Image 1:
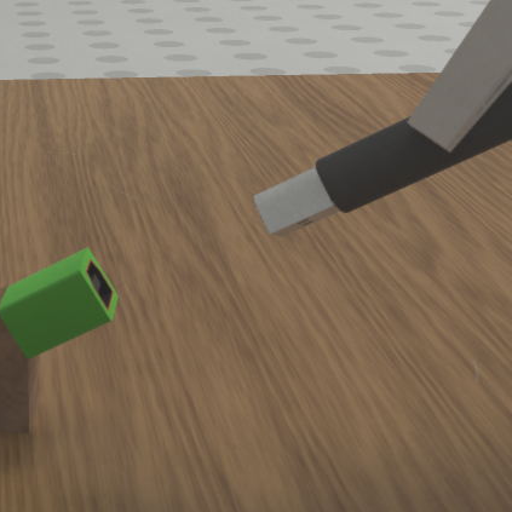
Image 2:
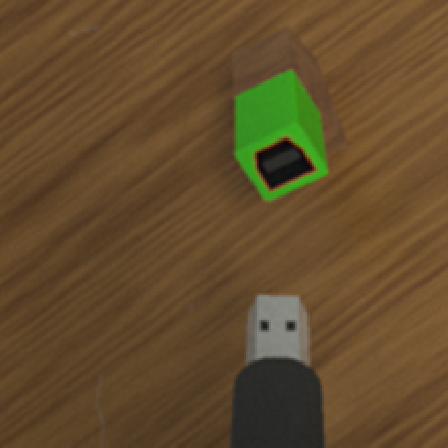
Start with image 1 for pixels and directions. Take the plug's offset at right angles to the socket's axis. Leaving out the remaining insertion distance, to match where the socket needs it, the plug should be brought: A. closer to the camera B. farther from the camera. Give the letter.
B
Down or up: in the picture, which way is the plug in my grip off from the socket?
down
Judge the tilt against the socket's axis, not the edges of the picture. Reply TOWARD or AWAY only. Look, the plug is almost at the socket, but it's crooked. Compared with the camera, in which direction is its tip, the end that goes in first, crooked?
AWAY
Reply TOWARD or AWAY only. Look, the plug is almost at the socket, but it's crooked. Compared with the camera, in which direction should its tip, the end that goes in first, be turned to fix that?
TOWARD
